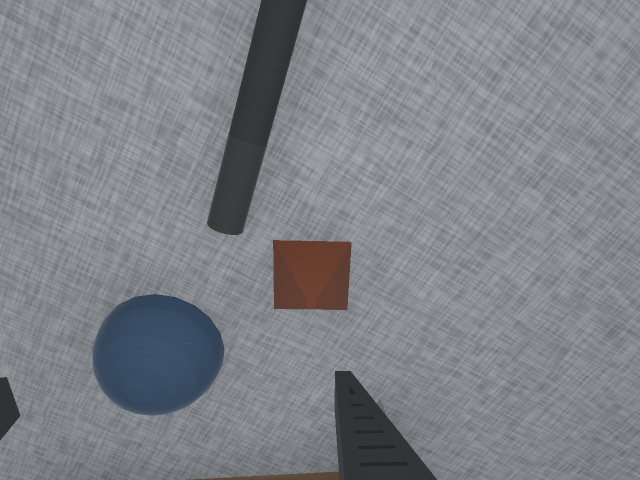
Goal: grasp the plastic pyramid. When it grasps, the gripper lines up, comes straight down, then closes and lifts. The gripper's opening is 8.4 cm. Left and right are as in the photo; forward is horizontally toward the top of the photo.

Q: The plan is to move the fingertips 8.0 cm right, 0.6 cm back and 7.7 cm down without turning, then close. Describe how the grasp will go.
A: A finger hits the plastic pyramid on the way in.

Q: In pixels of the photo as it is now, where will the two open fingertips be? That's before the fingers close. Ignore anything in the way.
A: [317, 282] and [501, 279]

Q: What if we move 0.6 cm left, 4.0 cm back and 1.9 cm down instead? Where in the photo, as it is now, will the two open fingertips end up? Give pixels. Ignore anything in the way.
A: [65, 451] and [311, 445]

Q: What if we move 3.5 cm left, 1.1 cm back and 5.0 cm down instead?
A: [18, 328] and [236, 325]
